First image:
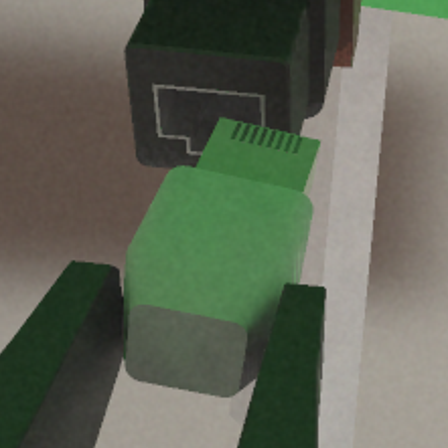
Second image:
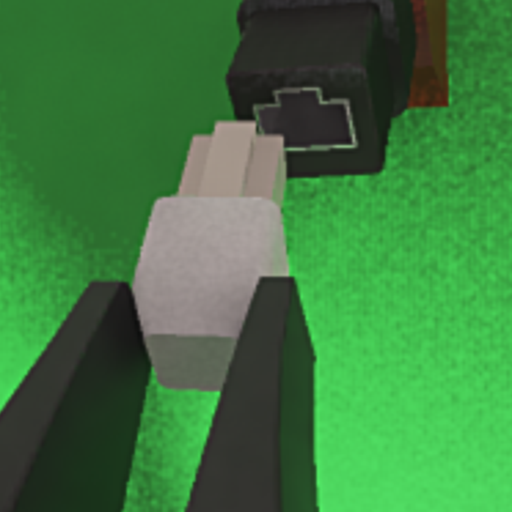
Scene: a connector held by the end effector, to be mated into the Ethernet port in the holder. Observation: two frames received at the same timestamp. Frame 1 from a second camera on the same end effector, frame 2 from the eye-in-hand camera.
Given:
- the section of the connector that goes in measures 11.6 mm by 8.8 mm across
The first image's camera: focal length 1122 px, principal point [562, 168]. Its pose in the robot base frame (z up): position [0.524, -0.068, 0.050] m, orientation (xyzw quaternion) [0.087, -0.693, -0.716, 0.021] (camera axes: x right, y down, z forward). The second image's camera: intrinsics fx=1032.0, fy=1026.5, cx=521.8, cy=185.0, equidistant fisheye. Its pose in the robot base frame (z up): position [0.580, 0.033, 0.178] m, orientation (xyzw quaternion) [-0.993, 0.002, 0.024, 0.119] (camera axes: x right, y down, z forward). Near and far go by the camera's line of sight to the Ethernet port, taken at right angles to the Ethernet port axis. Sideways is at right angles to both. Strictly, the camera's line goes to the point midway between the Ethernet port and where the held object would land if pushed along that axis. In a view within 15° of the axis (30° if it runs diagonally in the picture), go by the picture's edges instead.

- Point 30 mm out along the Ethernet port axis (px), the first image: [145, 291]
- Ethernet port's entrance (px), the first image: [210, 115]
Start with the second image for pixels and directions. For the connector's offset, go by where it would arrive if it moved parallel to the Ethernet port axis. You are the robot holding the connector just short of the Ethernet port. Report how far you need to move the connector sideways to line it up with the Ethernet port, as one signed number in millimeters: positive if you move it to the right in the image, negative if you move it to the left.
+7.0 mm
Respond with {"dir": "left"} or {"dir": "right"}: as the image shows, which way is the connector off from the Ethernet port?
{"dir": "left"}
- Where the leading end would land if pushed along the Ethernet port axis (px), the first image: [275, 123]
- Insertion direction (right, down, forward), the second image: [0.00, -0.64, 0.77]
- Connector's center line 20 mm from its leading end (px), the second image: [216, 268]
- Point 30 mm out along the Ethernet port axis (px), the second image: [262, 289]
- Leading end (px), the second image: [240, 153]
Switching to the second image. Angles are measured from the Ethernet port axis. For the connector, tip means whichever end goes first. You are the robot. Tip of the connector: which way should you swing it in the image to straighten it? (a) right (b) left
a
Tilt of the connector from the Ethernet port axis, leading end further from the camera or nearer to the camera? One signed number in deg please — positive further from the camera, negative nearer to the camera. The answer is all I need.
-2
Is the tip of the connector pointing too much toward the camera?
Yes
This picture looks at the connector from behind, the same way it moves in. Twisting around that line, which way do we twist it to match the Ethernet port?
Counterclockwise.
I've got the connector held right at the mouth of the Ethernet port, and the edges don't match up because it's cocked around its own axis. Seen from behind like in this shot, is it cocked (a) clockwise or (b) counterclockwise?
a
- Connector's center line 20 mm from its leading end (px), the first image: [224, 257]
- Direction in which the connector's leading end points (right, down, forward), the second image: [-0.05, -0.69, 0.73]
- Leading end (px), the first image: [267, 150]
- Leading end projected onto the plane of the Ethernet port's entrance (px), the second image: [249, 128]
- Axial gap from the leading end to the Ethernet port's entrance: 5.4 mm
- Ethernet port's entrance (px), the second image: [305, 126]
